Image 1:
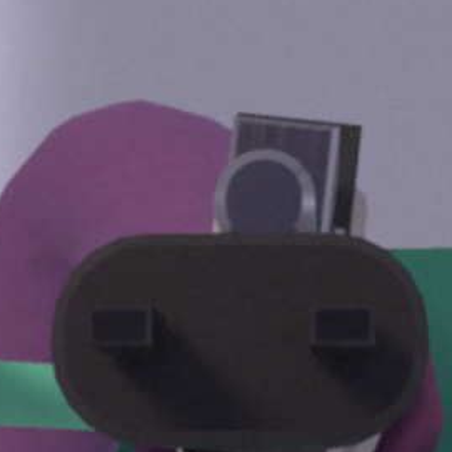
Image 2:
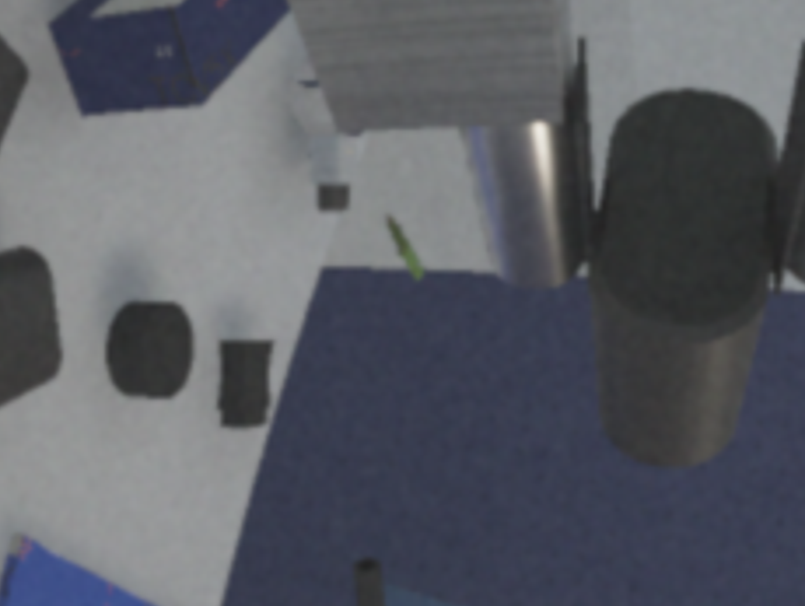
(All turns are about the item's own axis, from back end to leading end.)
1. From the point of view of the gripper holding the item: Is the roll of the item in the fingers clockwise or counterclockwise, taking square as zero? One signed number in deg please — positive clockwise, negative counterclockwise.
7
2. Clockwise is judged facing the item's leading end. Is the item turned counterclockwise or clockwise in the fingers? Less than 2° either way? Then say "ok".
Counterclockwise
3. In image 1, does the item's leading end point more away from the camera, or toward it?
Toward
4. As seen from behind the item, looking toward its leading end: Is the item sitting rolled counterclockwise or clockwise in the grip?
Clockwise
